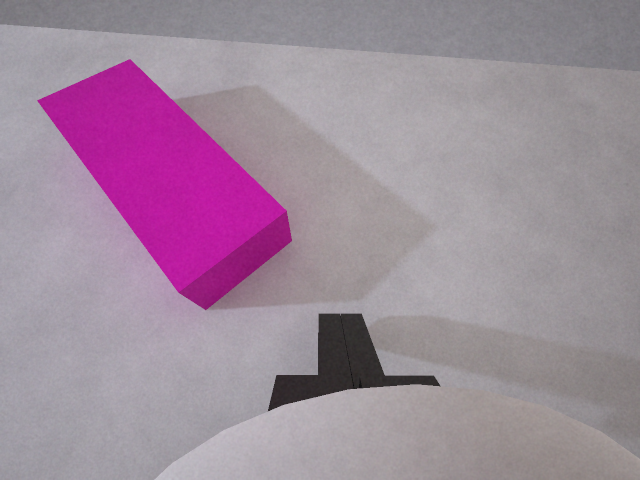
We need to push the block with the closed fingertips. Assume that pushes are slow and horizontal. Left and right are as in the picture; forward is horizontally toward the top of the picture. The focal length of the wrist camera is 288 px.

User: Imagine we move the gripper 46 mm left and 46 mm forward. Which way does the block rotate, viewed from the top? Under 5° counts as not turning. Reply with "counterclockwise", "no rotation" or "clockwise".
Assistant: no rotation
